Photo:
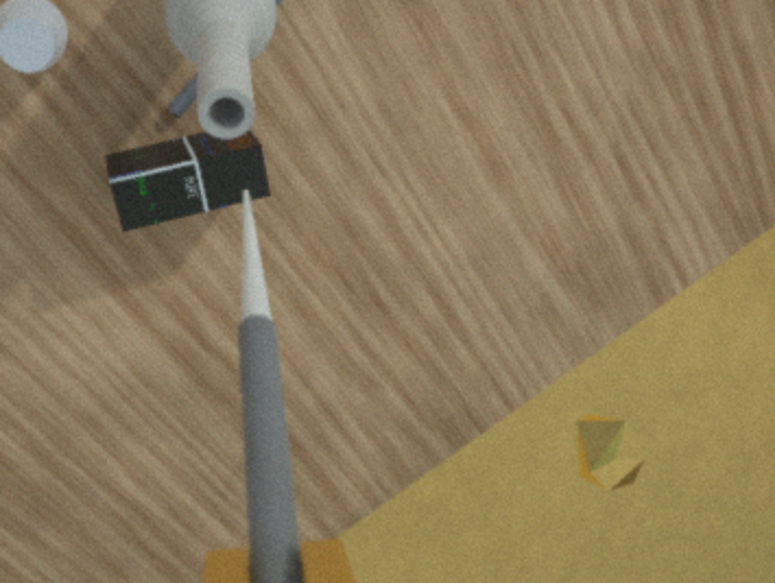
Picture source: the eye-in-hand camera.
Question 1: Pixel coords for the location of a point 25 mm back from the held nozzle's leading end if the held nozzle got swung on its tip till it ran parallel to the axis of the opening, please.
(251, 260)

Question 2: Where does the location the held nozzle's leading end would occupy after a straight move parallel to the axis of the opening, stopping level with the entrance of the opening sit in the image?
(240, 124)

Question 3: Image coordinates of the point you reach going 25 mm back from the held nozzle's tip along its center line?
(251, 260)

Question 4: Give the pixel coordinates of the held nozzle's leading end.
(245, 192)

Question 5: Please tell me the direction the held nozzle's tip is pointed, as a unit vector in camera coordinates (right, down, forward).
[-0.06, -0.60, 0.80]

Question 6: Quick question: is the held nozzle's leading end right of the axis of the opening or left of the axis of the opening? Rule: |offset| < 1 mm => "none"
Right

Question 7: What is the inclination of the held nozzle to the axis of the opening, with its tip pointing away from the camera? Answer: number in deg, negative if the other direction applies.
0

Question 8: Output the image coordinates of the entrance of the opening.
(226, 113)

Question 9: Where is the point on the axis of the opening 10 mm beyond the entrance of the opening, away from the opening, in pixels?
(227, 133)

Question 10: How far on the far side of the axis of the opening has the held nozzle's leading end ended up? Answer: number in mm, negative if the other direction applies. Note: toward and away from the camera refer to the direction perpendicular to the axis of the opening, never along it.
+3
